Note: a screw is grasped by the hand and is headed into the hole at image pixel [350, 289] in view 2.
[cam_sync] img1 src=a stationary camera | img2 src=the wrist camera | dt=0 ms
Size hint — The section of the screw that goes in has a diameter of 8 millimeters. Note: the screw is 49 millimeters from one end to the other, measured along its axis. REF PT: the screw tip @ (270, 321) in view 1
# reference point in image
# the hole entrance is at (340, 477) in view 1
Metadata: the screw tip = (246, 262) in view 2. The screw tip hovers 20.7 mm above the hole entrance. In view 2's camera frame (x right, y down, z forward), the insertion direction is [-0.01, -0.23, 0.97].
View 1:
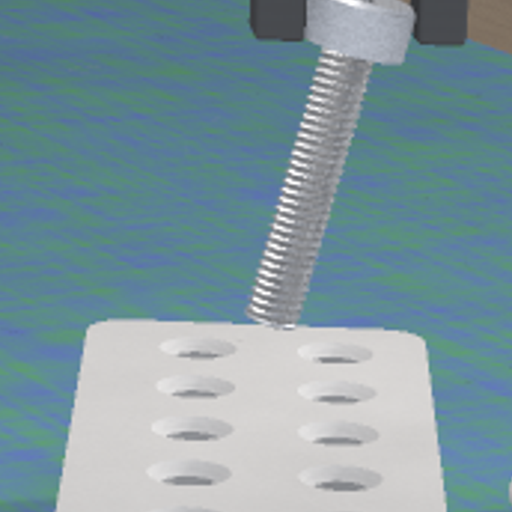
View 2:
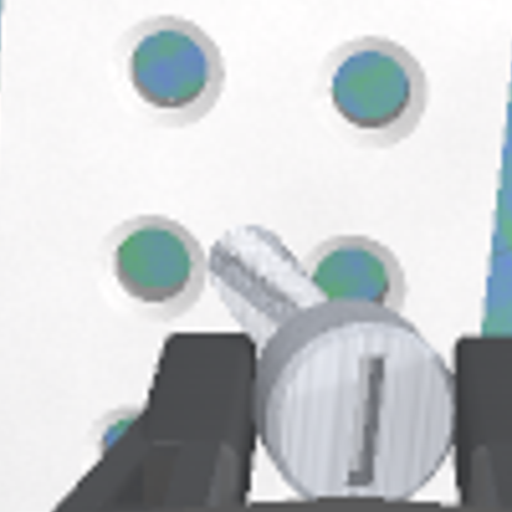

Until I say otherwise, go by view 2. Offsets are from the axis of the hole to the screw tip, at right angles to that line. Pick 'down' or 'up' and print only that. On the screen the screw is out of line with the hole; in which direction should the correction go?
down
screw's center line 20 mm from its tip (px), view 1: (309, 189)
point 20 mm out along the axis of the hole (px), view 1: (347, 343)
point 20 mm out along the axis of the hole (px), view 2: (349, 343)
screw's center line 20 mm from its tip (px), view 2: (288, 318)
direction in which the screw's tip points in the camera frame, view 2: [-0.24, -0.22, 0.94]
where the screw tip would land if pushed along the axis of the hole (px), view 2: (256, 212)
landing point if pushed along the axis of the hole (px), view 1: (265, 459)
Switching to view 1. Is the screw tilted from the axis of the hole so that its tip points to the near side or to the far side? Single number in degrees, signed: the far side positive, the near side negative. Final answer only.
-2
